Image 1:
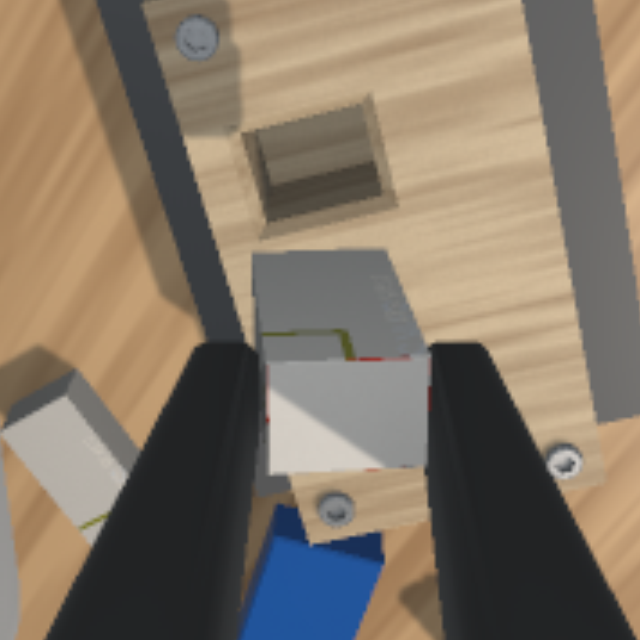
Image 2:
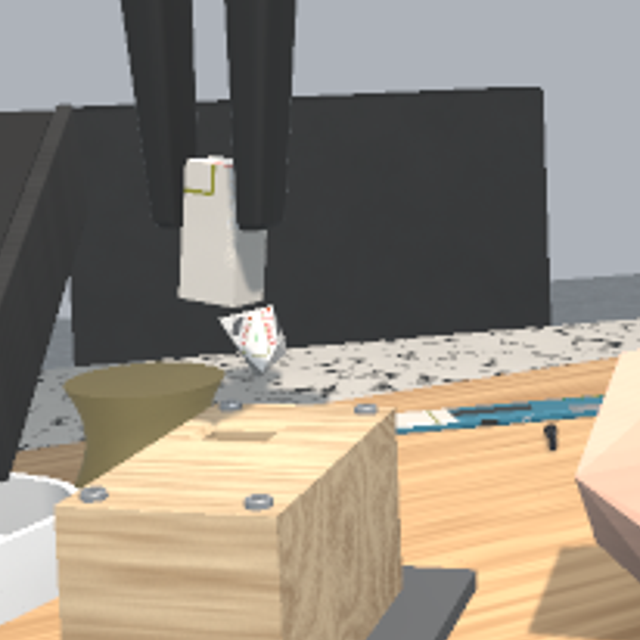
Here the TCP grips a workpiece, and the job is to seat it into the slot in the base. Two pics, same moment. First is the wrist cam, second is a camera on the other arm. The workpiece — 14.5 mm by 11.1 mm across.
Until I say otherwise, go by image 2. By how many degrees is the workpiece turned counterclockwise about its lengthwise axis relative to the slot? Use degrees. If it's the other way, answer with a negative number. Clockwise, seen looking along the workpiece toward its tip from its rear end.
-14
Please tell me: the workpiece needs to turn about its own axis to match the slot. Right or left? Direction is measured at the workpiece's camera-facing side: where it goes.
right
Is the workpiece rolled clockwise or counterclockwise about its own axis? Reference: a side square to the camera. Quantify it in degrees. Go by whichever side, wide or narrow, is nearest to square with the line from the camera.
clockwise, 36°
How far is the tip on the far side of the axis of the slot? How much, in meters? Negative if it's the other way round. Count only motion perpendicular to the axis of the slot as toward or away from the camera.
-0.0051
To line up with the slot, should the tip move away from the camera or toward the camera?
away
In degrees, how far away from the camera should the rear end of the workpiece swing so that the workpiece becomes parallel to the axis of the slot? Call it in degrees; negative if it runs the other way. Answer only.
2
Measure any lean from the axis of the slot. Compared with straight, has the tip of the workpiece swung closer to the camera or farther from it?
farther
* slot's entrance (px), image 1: (312, 168)
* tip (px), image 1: (318, 297)
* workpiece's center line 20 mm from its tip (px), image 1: (337, 370)
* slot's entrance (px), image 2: (237, 431)
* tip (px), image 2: (221, 299)
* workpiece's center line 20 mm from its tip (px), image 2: (225, 208)
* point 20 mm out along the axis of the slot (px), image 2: (233, 342)
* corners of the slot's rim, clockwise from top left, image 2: (193, 437), (215, 423), (280, 425), (261, 439)
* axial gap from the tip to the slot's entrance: 0.0307 m
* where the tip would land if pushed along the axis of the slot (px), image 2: (227, 437)
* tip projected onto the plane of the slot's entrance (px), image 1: (322, 208)
